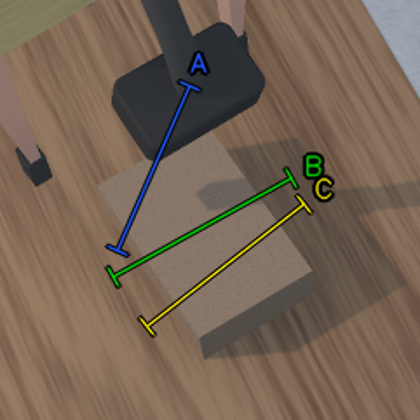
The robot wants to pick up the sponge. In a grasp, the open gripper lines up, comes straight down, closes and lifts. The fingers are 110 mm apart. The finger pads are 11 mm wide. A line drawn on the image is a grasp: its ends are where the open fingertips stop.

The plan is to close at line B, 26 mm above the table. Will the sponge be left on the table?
No
